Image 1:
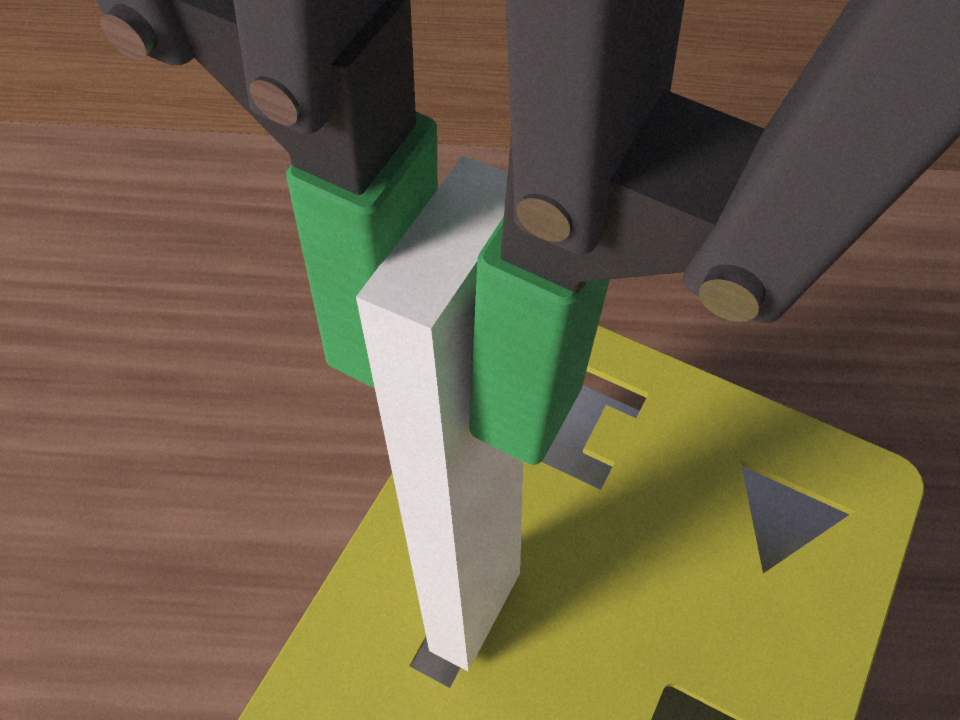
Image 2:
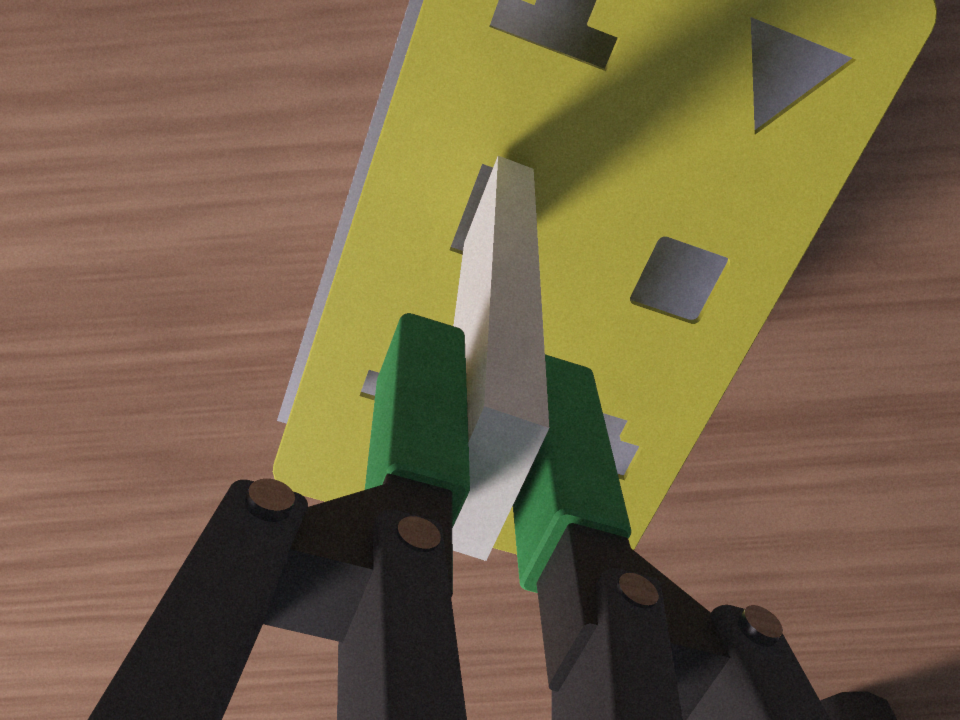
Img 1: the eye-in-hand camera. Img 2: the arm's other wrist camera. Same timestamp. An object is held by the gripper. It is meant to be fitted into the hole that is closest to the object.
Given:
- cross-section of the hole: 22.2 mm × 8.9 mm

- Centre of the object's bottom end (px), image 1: (475, 611)
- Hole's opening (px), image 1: (457, 625)
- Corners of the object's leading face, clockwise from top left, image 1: (482, 555), (520, 573), (468, 671), (429, 650)
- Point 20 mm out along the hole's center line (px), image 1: (456, 593)
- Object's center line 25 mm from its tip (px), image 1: (471, 561)
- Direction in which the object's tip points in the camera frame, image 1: [0.02, 0.57, 0.82]
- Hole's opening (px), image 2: (483, 214)
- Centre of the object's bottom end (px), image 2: (498, 206)
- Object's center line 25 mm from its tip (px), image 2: (496, 245)
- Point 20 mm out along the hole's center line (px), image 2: (484, 249)
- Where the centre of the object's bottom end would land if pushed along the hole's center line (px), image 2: (498, 203)
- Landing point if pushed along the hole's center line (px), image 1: (475, 614)
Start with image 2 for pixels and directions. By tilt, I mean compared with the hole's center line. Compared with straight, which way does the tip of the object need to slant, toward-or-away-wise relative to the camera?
Toward the camera
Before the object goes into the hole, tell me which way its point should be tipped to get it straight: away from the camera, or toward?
Toward
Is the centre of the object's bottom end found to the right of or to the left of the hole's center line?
Right
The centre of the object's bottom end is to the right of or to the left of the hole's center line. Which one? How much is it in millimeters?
3.4 mm right
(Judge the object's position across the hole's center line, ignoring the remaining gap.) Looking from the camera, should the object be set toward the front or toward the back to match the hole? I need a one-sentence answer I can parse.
It should be set toward the back.
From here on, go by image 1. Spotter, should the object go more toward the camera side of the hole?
Yes
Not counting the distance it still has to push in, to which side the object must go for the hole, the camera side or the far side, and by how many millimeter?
To the camera side, 2.2 mm.
